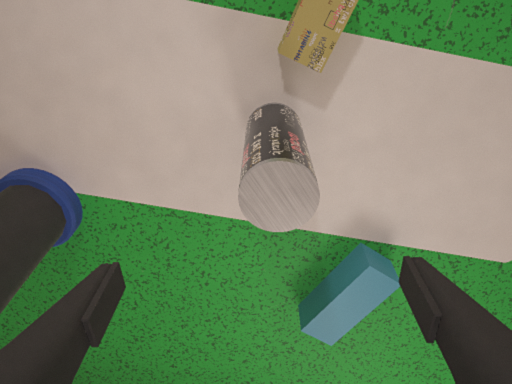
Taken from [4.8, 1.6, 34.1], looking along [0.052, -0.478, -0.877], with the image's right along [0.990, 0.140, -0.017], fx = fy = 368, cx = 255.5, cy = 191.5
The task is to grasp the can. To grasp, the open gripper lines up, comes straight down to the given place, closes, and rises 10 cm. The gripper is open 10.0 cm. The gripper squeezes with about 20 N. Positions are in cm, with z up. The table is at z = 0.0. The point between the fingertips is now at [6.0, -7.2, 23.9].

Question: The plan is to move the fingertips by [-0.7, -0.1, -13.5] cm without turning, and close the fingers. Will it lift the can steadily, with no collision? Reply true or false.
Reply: false

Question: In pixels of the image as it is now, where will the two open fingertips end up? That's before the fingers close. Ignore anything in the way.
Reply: [177, 140] and [324, 136]
